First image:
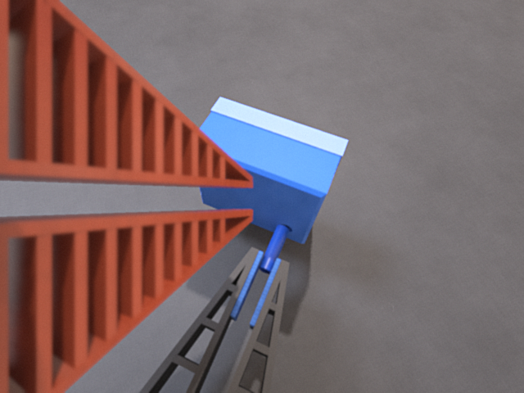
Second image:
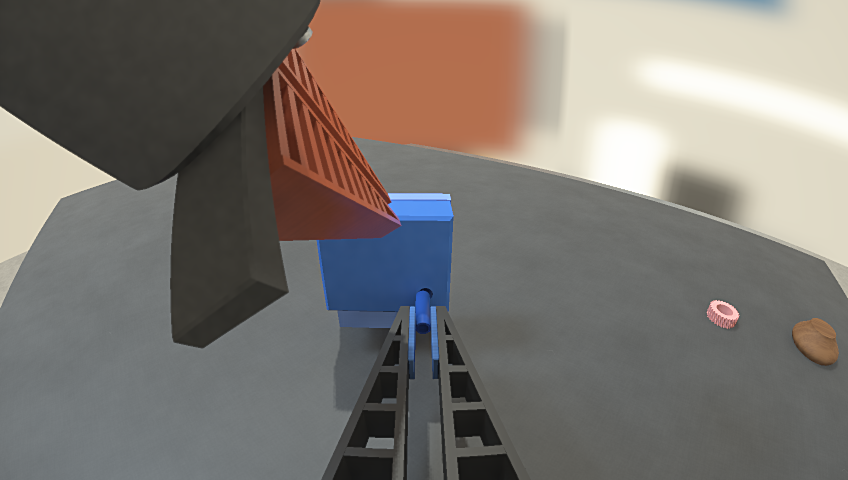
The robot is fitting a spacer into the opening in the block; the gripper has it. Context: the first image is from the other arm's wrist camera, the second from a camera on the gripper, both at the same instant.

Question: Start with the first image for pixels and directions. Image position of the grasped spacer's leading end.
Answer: (283, 228)
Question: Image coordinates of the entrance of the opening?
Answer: (285, 228)
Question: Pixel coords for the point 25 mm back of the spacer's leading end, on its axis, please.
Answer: (265, 270)
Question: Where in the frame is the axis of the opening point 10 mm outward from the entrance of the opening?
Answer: (278, 244)
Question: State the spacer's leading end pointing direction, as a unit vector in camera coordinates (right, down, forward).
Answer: [0.40, -0.78, 0.48]
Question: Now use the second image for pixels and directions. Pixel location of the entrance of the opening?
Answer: (425, 294)
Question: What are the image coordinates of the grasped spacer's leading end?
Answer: (422, 296)
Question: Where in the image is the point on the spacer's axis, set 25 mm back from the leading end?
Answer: (423, 328)
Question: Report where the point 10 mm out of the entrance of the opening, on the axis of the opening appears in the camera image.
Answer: (425, 306)
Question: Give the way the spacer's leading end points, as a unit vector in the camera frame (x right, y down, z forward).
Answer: [-0.03, -0.42, 0.91]
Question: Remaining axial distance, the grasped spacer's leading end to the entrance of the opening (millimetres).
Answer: 0.1 mm
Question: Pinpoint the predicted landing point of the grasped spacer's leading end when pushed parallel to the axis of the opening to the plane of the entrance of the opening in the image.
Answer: (422, 296)
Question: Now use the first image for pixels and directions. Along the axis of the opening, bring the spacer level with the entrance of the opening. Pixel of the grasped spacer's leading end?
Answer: (283, 228)
